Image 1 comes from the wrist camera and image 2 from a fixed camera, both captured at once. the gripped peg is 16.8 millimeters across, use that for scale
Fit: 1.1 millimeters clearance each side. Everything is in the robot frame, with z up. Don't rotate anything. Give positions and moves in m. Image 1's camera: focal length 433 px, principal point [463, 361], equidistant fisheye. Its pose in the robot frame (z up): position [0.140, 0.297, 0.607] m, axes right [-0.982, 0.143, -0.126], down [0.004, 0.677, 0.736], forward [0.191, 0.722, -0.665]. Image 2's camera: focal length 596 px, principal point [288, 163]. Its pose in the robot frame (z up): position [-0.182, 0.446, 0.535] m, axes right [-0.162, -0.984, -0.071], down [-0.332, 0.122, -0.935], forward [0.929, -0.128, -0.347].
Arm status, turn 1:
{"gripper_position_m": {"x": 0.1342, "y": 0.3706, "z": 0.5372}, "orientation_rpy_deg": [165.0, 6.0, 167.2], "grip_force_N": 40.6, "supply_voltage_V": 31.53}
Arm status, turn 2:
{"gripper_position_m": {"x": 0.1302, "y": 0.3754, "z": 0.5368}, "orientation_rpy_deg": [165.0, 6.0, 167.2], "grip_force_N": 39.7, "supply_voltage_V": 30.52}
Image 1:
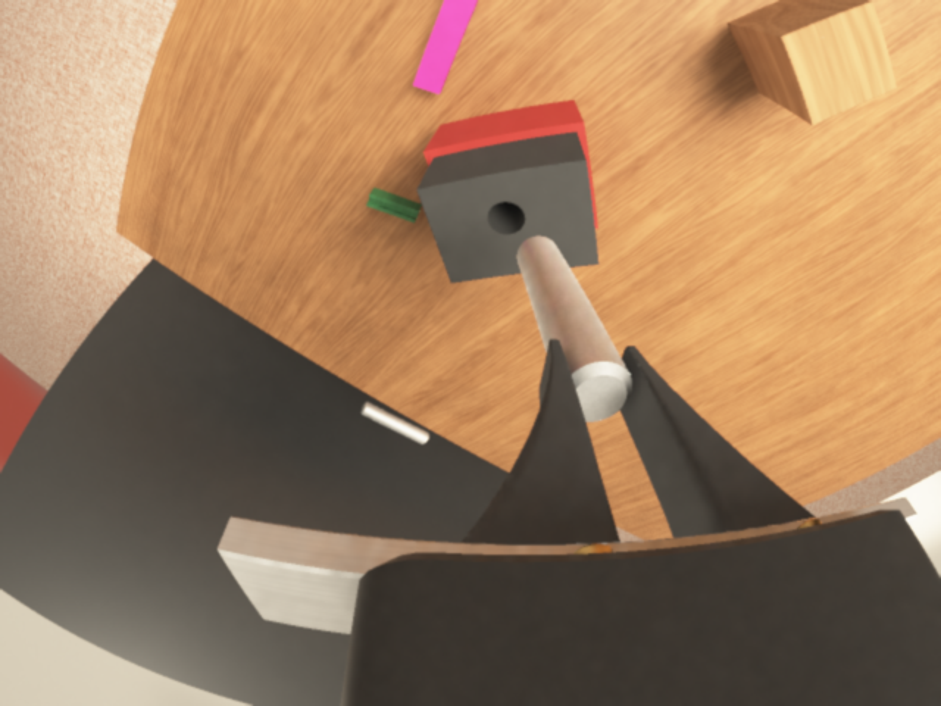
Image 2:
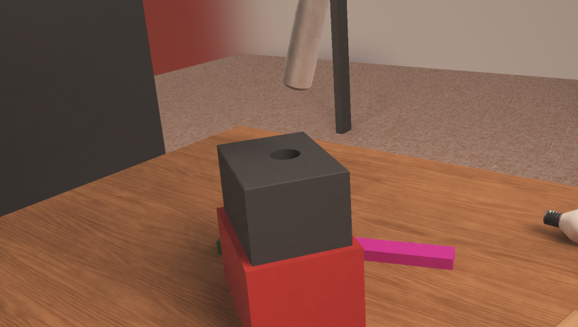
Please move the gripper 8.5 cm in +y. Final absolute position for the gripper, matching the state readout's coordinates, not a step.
{"x": 0.1302, "y": 0.4604, "z": 0.5368}

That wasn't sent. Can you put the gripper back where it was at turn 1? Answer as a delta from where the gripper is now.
{"x": 0.0040, "y": -0.0048, "z": 0.0004}
